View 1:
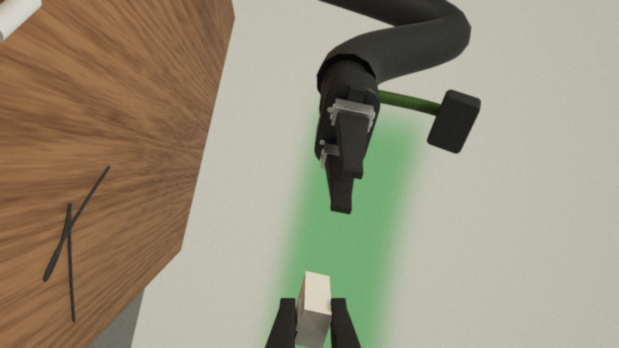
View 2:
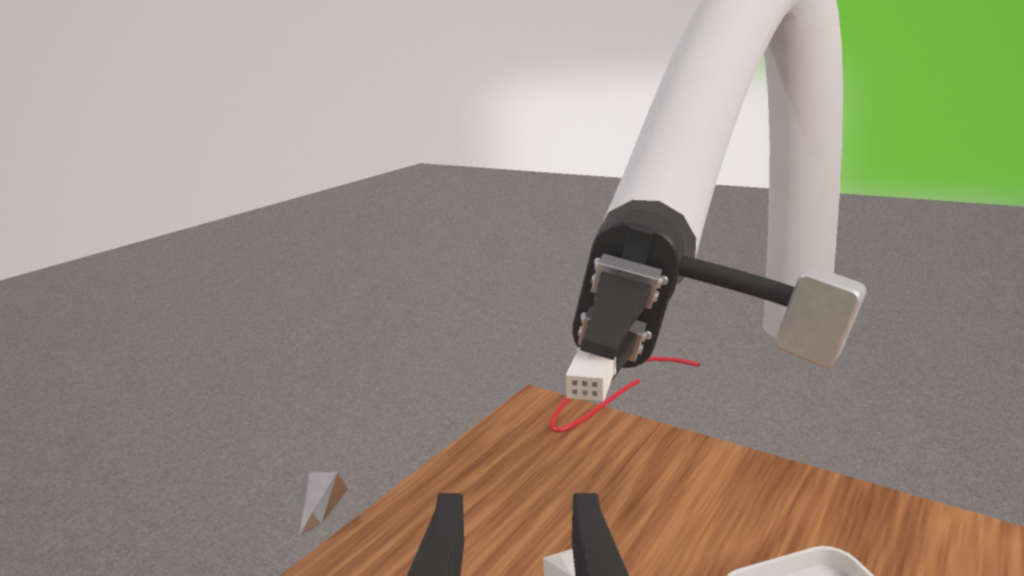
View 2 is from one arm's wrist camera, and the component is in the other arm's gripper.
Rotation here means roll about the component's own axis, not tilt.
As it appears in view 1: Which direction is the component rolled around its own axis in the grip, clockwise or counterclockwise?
Clockwise
